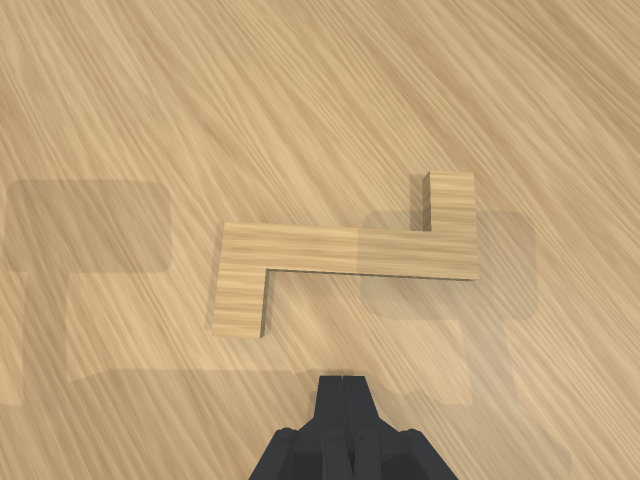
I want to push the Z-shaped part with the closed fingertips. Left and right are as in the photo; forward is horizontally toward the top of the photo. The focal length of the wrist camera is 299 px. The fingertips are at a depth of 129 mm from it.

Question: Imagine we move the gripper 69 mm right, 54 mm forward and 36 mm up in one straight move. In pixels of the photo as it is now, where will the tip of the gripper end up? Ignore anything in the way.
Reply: (544, 252)

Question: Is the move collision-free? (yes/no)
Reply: yes
